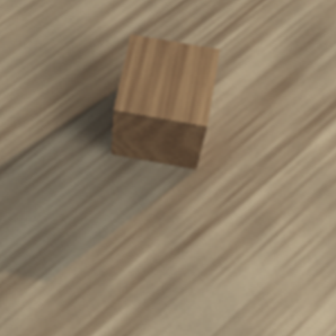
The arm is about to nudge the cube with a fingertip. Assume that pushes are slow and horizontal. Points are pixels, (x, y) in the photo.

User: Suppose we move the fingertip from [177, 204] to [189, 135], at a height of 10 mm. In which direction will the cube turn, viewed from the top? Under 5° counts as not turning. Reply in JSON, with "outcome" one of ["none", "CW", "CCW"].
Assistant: {"outcome": "CCW"}
